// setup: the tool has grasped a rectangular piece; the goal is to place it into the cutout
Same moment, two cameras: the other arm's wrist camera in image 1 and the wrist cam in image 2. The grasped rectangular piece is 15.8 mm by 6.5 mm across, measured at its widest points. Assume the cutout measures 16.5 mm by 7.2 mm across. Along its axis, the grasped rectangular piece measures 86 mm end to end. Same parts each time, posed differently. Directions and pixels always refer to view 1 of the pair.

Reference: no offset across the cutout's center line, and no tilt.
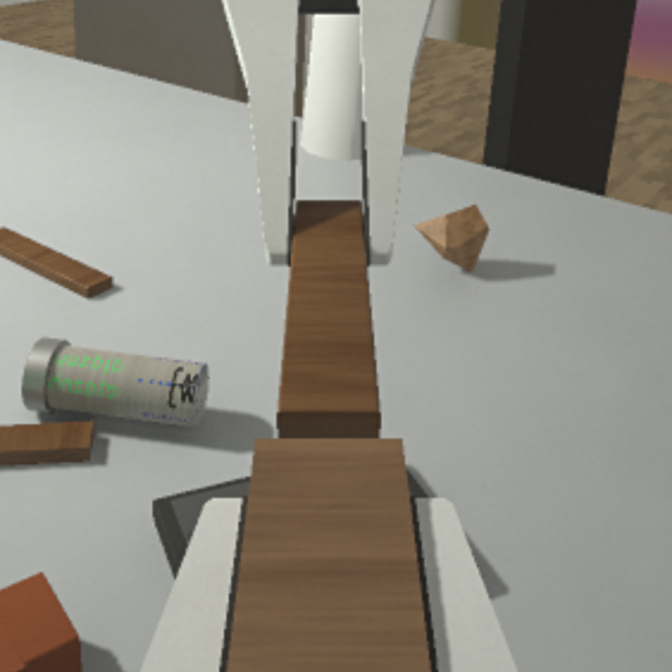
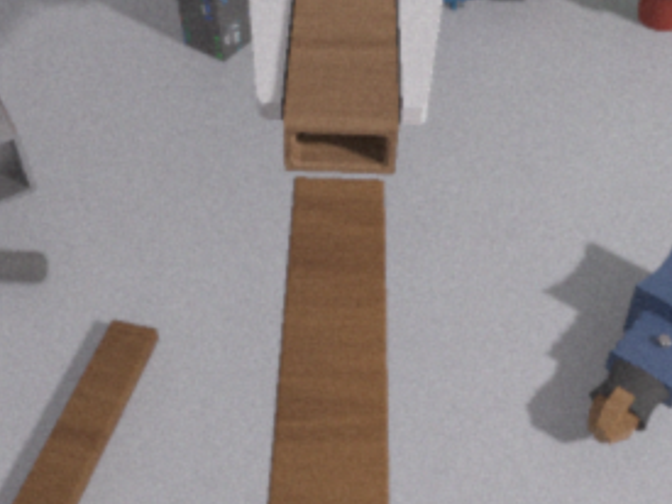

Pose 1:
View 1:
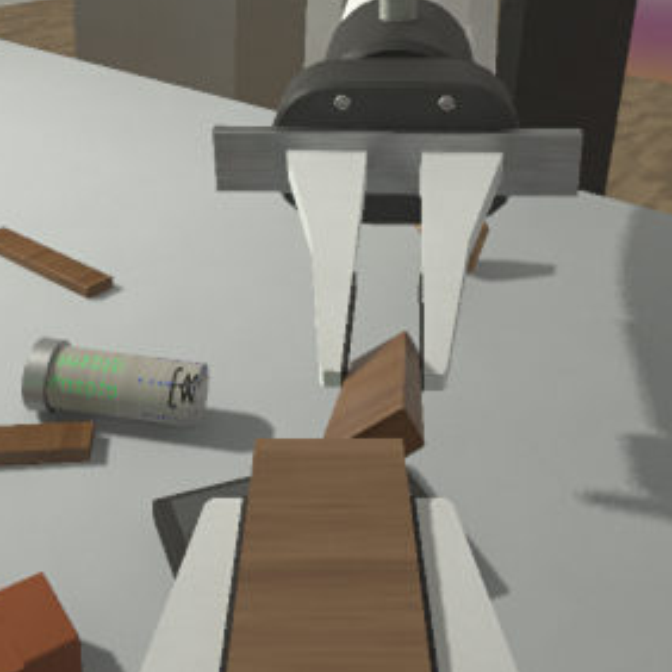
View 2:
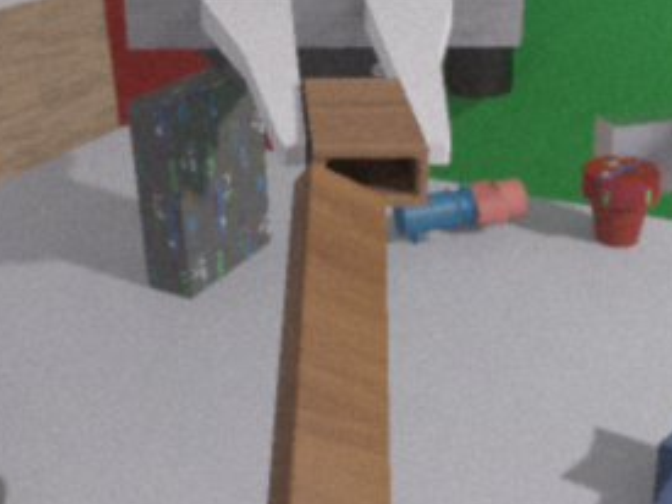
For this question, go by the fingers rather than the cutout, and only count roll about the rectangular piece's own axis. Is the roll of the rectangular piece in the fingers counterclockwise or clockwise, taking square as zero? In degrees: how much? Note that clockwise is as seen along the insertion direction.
32° clockwise
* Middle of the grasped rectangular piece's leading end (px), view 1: [369, 452]
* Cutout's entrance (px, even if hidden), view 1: [328, 472]
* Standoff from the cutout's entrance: 4.7 mm

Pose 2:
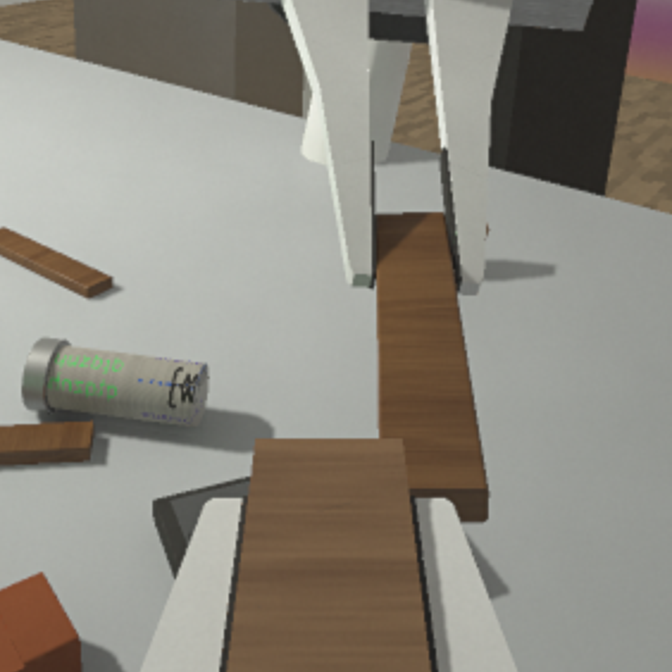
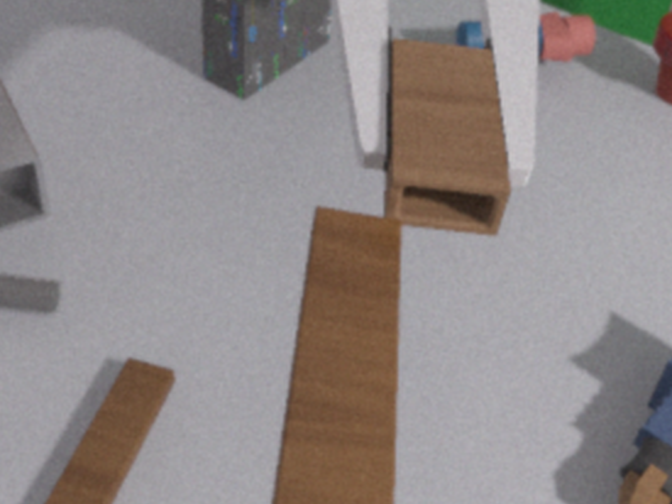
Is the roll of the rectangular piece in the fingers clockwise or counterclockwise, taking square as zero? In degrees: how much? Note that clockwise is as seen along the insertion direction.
8° clockwise
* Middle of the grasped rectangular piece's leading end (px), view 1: [433, 505]
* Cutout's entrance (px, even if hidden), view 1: [328, 472]
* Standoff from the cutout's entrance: 0.7 mm

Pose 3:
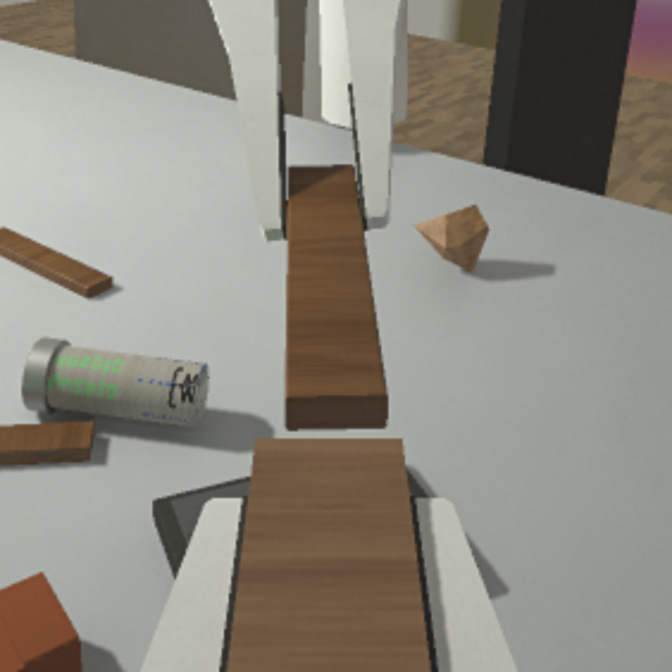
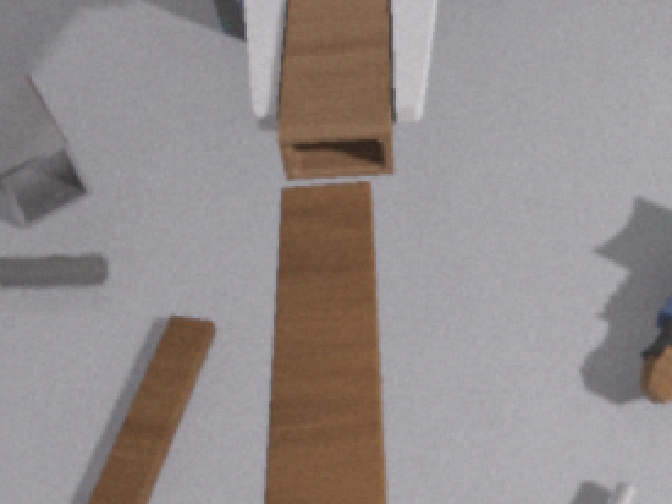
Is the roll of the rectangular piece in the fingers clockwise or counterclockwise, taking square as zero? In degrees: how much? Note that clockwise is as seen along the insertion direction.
7° counterclockwise
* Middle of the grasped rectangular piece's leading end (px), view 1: [336, 412]
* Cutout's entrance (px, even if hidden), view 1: [328, 472]
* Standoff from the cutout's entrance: 11.3 mm

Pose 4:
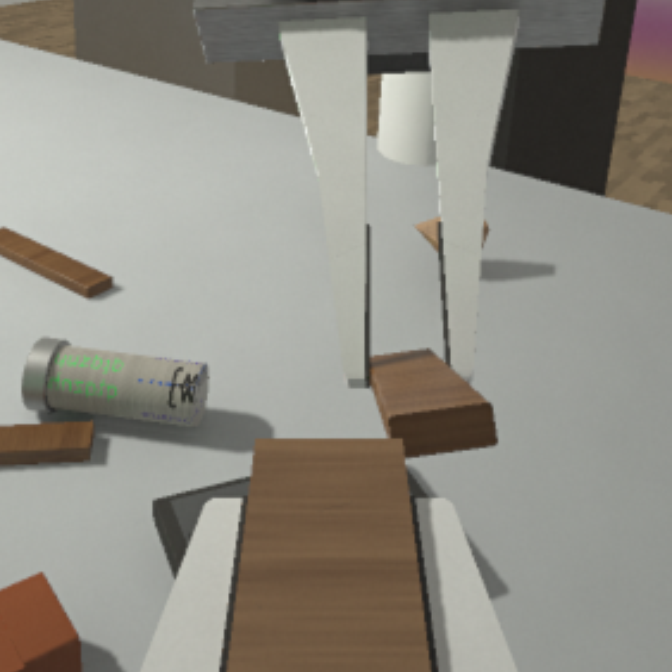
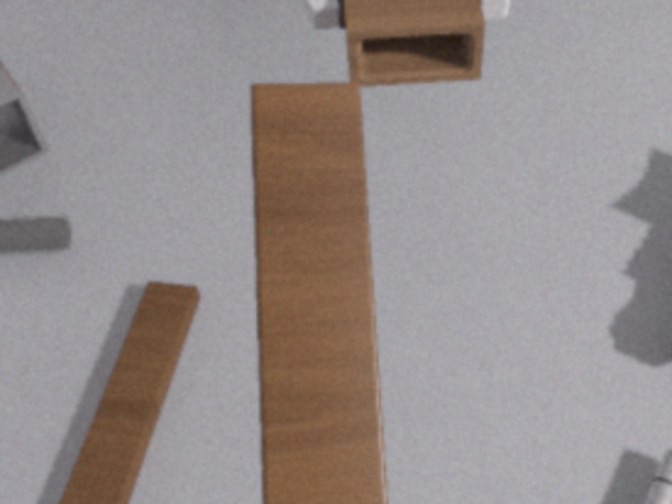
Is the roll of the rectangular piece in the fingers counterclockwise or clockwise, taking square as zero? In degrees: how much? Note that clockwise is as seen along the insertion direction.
6° clockwise
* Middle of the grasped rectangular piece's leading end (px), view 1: [443, 431]
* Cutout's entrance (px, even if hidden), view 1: [328, 472]
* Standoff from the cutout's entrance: 7.6 mm

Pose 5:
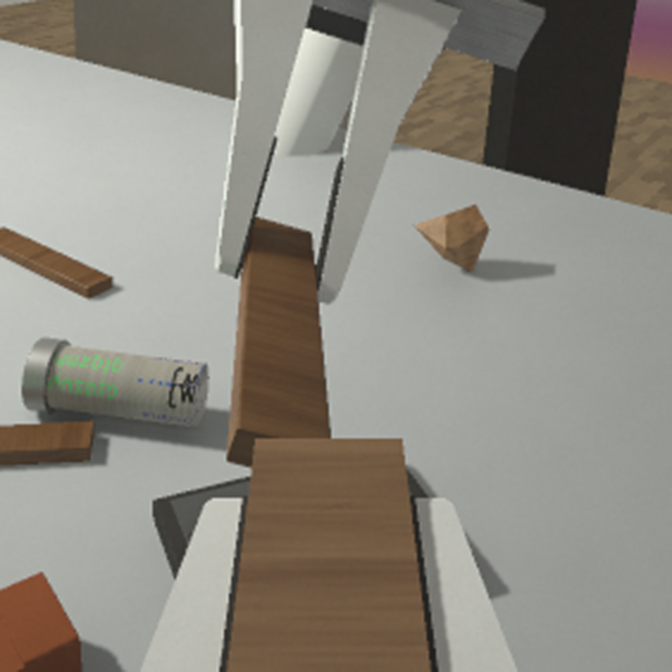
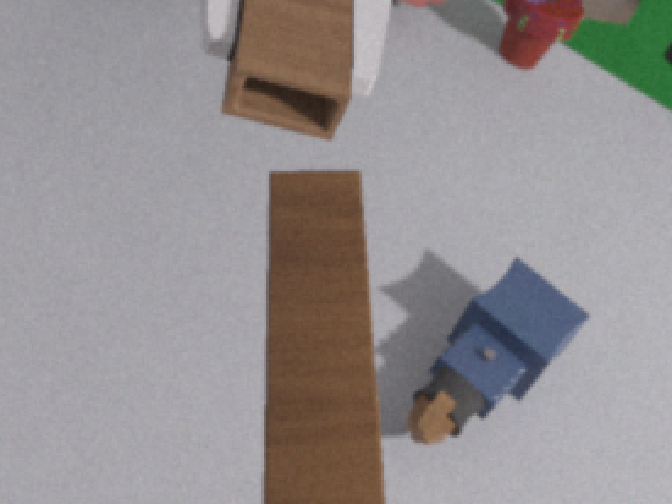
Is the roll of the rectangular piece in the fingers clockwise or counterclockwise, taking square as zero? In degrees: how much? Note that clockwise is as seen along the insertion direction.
1° counterclockwise
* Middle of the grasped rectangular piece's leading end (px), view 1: [279, 456]
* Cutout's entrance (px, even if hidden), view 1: [328, 472]
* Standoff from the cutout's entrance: 11.2 mm
